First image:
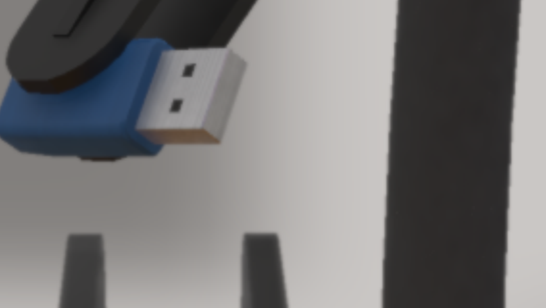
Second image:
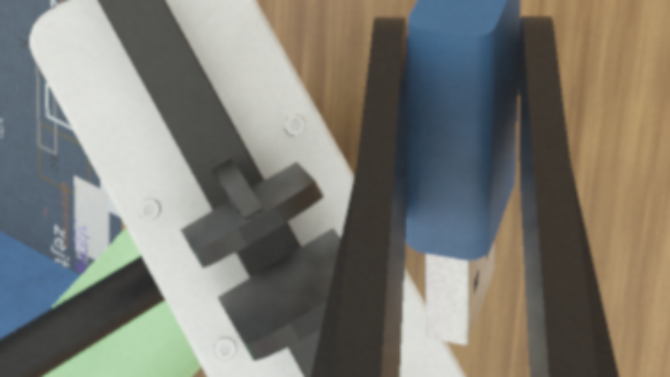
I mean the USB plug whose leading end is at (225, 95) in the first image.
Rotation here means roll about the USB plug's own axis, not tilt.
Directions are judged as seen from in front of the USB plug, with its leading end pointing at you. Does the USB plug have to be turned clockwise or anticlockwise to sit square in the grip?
Clockwise
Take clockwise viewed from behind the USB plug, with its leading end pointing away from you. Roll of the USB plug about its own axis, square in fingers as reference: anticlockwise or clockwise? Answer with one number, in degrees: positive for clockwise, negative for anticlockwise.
14.4
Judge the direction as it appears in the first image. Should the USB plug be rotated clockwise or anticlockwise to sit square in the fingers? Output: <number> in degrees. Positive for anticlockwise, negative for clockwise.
-14.4
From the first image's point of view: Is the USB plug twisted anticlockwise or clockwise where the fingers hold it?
Anticlockwise
